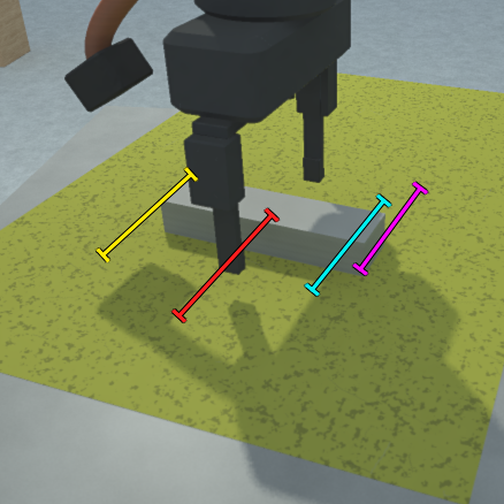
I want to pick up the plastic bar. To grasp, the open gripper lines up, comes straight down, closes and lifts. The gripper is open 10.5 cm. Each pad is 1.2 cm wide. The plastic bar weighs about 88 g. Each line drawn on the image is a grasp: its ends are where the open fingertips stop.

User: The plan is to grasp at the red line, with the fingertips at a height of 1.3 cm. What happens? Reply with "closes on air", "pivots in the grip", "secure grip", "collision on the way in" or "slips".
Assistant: collision on the way in
